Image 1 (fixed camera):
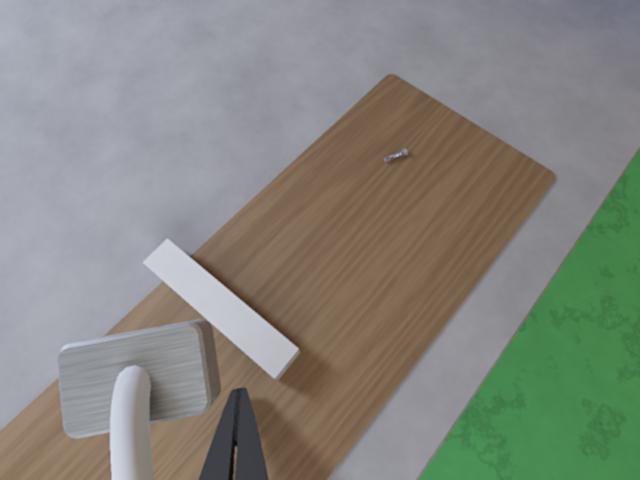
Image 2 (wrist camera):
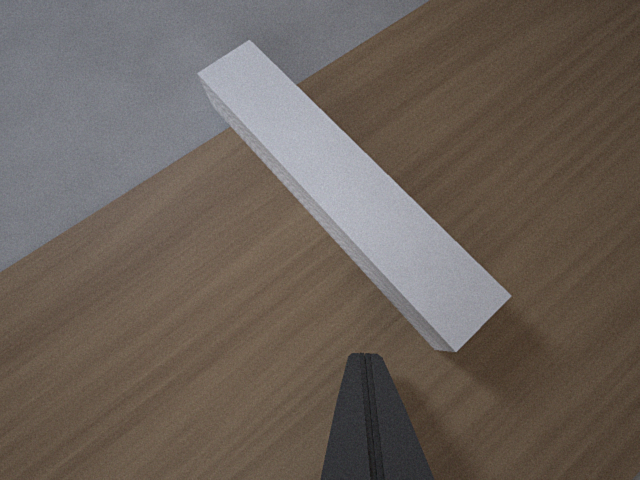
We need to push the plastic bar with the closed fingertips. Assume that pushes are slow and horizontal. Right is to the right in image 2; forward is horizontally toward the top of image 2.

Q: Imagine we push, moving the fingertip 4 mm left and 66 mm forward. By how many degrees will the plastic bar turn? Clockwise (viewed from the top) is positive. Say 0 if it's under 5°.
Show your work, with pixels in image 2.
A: The push goes from [363, 357] to [348, 191].
In image 2, it goes mostly up.
The center of mass is at [336, 184].
The push's line passes right of the center of mass.
Pushing up, right of the center of mass, turns it counterclockwise.
Answer: -15

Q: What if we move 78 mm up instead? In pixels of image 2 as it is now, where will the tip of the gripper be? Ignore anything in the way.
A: [440, 395]

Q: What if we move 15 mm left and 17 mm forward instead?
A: [322, 310]

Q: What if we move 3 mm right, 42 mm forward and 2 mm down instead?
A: [365, 246]

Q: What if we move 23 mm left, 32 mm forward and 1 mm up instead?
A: [300, 269]
